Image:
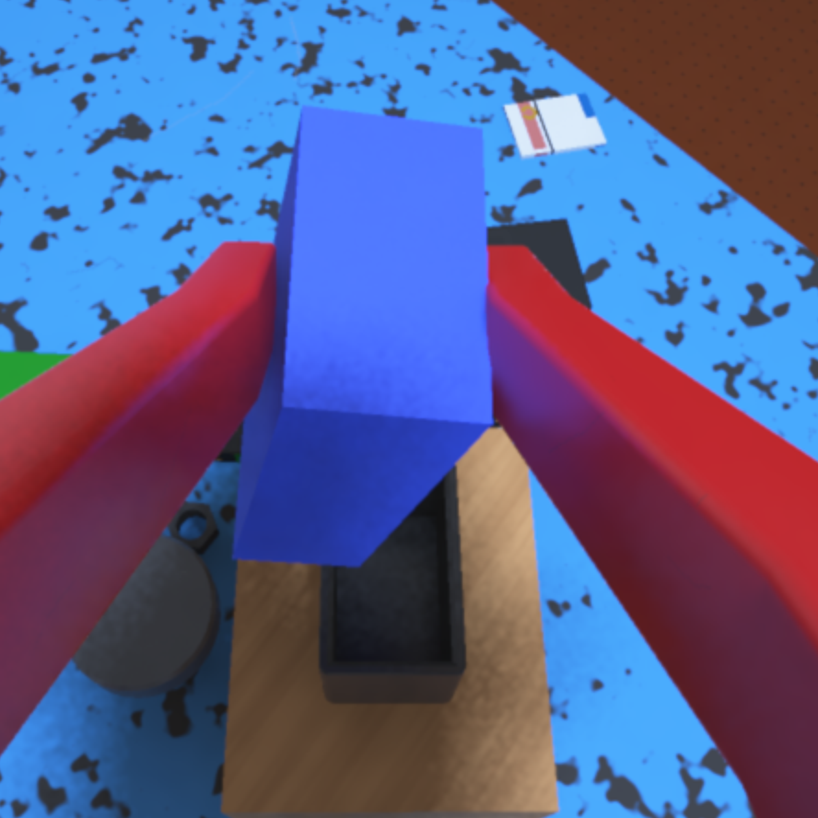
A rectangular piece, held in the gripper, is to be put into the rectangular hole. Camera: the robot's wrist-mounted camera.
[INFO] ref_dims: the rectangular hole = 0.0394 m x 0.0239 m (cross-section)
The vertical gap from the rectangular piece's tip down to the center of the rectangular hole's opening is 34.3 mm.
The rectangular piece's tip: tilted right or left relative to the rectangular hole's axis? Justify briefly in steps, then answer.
Tip at (302, 457)
50 mm back along its center line: (346, 358)
If it were straight, that would be at (284, 328)
The difference has a component of 61.1 px right
At about 7.08 px/mm, that's 61.1 / 7.08 = 8.6 mm
Its upper end leans asin(8.6 / 50) = 10° that way, so its tip points left
So: Left
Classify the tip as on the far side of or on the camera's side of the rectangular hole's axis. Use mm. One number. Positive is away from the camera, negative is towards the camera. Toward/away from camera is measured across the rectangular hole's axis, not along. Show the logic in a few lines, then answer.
Tip at (302, 457), rectangular hole at (391, 560)
Gap along the axis ≈ 34.3 mm
Pushed straight in, it lands at (310, 516)
Its miss has a component of 47.0 px away from the camera
Scale that way ≈ 4.71 px/mm
Offset = 47.0 / 4.71 = 10.0 mm
So: 10.0
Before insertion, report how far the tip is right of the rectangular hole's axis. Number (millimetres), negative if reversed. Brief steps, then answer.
Tip at (302, 457), rectangular hole at (391, 560)
Gap along the axis ≈ 34.3 mm
Pushed straight in, it lands at (310, 516)
Its miss has a component of 79.0 px left
Scale that way ≈ 4.75 px/mm
Offset = 79.0 / 4.75 = 16.6 mm
So: -16.6
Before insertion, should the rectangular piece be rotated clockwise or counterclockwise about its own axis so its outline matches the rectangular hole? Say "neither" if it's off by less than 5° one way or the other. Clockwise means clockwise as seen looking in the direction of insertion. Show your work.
Across its tip, its midline runs from (241, 452) to (362, 461)
Matched to the rectangular hole, that would run from (241, 453) to (362, 460)
So it's rolled about 1° clockwise
So: neither
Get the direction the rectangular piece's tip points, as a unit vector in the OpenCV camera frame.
[-0.18, 0.45, 0.88]
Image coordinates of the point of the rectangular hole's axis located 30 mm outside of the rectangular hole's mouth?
(394, 514)
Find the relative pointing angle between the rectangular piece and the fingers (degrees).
44°
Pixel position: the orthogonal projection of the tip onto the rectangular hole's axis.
(395, 506)
